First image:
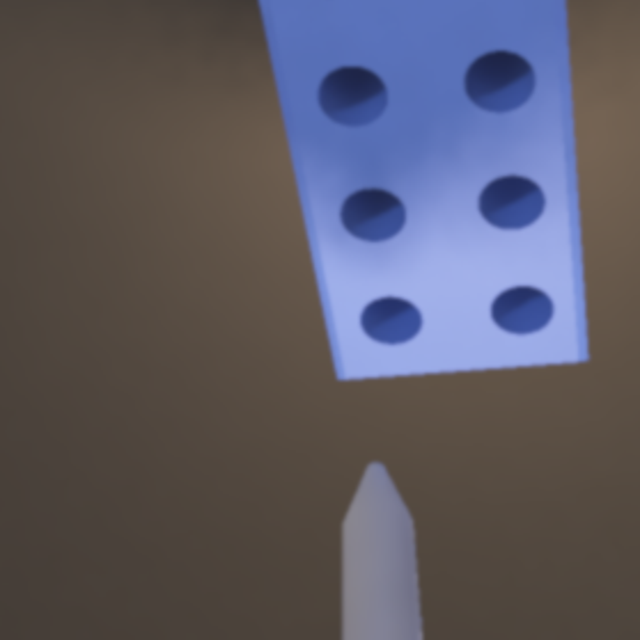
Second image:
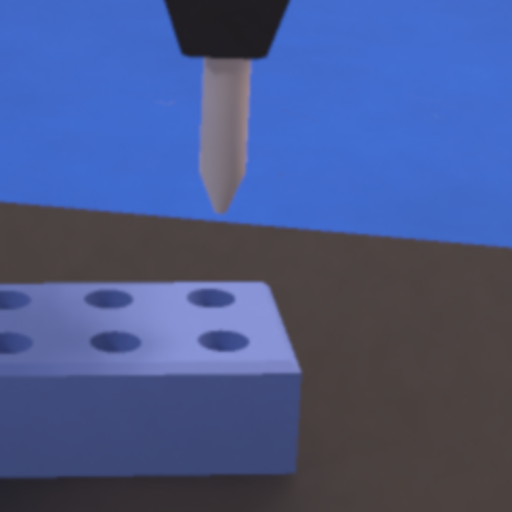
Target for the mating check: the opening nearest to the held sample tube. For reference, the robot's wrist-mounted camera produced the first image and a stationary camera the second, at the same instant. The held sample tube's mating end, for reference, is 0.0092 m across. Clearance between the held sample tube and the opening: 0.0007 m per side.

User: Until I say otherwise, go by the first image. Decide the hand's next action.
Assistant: Swing the held sample tube's back end 5° left, pivoting on its tip. Shift the held sample tube 1.4 mm right and 1.6 mm away from the camera. Then guide it straight in.

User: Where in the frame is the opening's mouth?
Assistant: (391, 320)

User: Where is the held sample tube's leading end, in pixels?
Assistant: (375, 468)

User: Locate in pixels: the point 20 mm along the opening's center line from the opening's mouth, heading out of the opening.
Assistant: (387, 423)

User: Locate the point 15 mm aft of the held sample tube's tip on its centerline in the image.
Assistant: (379, 580)

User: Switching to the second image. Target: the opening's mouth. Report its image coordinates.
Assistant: (223, 340)

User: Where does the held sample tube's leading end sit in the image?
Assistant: (220, 211)

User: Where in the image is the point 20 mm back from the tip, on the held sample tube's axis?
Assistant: (224, 113)

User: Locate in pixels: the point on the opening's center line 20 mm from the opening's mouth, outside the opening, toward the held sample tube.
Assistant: (227, 249)

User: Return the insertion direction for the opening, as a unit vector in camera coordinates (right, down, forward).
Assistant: [-0.01, 0.94, 0.33]

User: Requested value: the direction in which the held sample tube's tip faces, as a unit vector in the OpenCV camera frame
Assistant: [-0.02, 0.97, 0.25]

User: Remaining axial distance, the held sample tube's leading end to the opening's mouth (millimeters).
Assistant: 28.6 mm

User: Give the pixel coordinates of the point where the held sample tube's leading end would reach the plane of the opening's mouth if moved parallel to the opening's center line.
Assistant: (215, 343)

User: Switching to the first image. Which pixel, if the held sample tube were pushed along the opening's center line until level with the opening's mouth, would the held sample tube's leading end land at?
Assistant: (383, 313)

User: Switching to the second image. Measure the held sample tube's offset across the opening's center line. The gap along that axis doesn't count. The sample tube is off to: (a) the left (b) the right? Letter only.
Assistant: a

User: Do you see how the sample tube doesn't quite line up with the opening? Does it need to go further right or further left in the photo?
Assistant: It needs to go further right.

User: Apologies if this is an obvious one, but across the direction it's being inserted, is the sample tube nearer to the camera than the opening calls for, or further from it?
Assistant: nearer

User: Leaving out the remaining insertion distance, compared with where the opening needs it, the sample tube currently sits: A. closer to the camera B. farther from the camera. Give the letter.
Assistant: A
